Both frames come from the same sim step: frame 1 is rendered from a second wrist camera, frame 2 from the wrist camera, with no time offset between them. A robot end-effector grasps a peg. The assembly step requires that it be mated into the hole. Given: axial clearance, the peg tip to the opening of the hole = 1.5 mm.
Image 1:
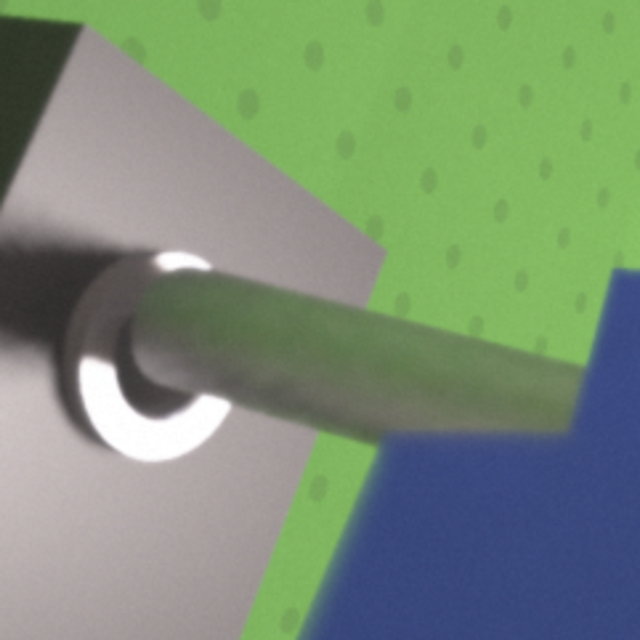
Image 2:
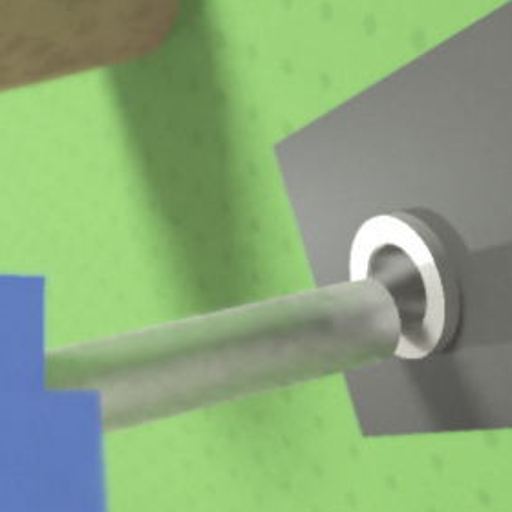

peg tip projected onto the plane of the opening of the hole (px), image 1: x=154, y=319
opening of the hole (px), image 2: x=395, y=288
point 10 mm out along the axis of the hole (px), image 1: x=291, y=381
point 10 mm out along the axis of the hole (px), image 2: x=299, y=318
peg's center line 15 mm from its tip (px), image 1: x=369, y=377
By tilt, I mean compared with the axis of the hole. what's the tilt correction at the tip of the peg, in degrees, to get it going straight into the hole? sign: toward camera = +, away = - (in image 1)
-2.8°
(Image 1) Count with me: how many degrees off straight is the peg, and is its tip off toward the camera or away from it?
2.8 degrees, toward the camera.
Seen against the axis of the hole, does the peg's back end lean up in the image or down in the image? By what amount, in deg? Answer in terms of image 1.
3.9° down
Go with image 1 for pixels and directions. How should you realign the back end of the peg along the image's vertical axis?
Tilt it up
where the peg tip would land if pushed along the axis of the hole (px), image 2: x=391, y=314
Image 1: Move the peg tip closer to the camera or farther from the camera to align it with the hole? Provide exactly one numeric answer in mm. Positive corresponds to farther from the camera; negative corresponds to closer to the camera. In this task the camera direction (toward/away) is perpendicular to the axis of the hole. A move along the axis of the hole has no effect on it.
2
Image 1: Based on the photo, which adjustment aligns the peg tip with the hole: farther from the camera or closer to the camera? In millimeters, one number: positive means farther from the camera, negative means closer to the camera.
2
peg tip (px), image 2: x=377, y=318
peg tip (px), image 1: x=172, y=322
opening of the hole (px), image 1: x=167, y=357
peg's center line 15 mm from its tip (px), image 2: x=234, y=353
